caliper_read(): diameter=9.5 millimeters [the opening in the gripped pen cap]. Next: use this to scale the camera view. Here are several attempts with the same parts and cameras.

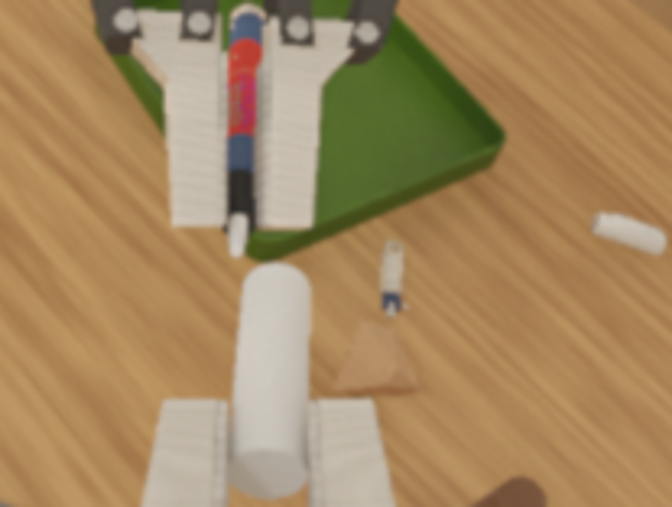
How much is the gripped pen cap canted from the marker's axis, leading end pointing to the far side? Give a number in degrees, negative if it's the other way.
-2
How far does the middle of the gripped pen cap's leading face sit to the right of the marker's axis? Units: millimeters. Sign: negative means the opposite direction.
+8.0

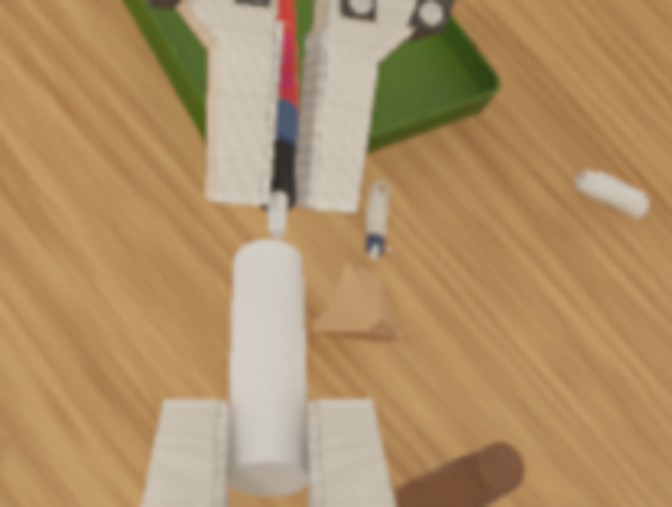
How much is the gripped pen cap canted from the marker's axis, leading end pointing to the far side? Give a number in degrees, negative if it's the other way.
-7
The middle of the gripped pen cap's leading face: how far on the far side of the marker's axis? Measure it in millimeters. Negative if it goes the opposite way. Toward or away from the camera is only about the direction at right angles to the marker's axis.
-0.1
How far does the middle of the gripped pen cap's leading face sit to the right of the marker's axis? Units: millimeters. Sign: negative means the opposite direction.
-1.8

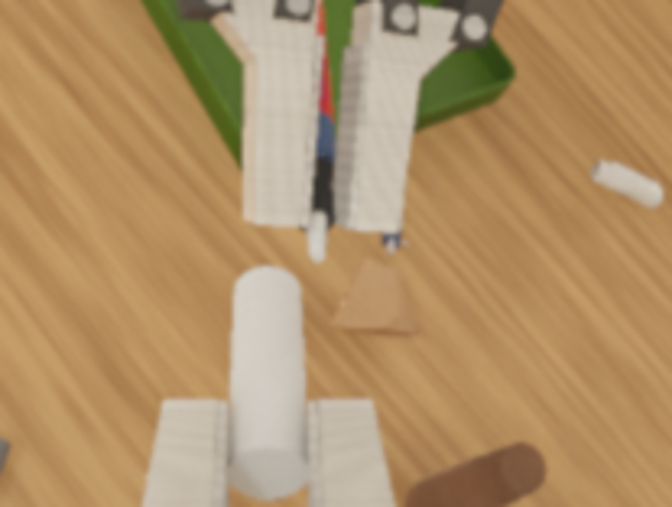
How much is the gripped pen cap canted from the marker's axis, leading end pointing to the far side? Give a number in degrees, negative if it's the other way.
+8
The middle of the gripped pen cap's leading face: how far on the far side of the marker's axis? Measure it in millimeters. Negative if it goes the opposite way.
+7.3
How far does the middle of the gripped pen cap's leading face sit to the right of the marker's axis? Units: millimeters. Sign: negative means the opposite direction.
-9.7
